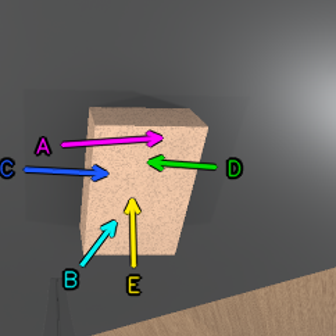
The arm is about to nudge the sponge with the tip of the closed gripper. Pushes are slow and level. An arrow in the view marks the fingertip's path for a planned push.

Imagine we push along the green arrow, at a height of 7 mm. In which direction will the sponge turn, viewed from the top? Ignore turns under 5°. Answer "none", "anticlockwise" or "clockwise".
anticlockwise
